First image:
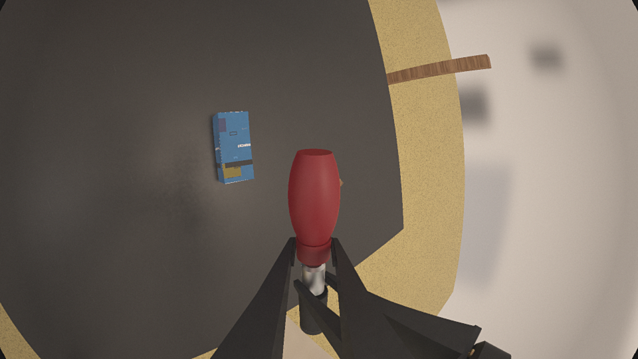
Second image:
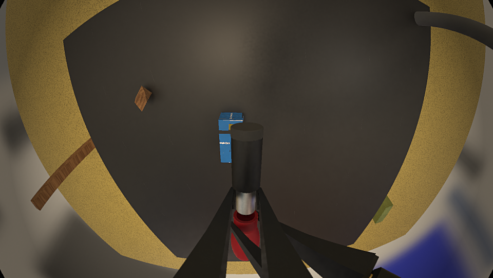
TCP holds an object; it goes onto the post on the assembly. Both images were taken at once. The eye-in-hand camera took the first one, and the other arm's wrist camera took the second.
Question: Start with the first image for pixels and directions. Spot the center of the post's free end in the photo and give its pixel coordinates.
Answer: (313, 262)

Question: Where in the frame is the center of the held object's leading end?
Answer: (313, 255)

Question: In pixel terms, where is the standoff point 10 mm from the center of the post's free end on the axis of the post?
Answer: (313, 250)

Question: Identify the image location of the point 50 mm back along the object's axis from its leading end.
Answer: (314, 180)

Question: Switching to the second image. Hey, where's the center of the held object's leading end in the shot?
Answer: (245, 214)

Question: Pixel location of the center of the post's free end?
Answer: (245, 209)

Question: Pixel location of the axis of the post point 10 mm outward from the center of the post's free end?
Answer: (245, 217)

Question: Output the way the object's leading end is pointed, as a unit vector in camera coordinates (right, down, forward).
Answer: [0.01, -0.94, -0.34]

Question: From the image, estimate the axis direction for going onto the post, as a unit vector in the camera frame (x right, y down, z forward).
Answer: [0.01, -0.94, -0.34]

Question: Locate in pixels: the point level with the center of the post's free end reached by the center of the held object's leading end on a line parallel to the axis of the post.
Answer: (245, 209)

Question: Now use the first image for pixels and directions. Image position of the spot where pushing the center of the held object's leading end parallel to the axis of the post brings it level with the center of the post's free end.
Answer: (313, 262)
